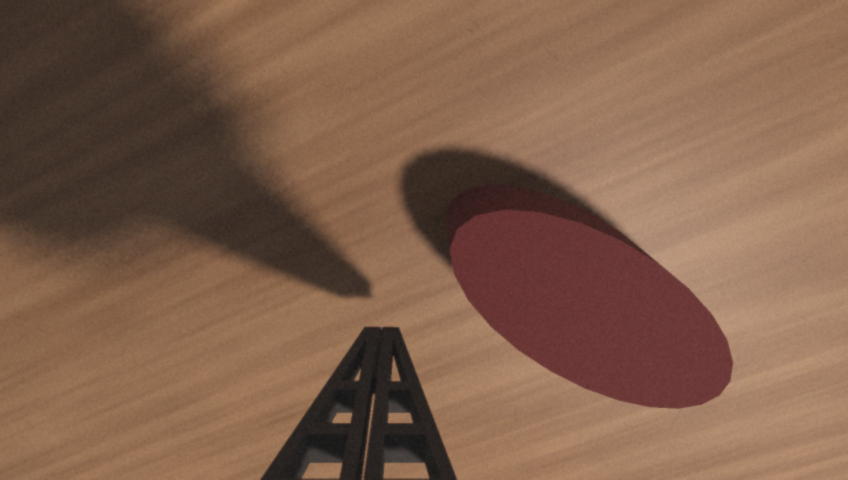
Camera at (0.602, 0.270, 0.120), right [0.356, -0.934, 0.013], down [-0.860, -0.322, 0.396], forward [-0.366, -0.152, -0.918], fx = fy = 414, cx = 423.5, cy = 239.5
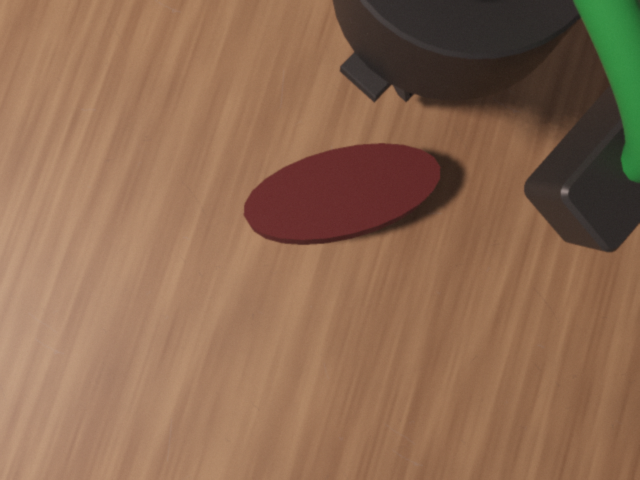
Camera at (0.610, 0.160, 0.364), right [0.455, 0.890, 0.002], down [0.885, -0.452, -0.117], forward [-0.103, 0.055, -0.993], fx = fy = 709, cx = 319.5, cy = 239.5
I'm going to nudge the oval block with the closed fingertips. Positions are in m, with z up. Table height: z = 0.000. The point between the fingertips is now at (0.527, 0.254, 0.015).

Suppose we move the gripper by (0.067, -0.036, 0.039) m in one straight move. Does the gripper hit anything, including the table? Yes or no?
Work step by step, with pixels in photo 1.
Path of the gripper's tip: (381, 334) to (685, 231)
Height above the table: 0.015 m to 0.055 m
Nothing is in the way.
Answer: No
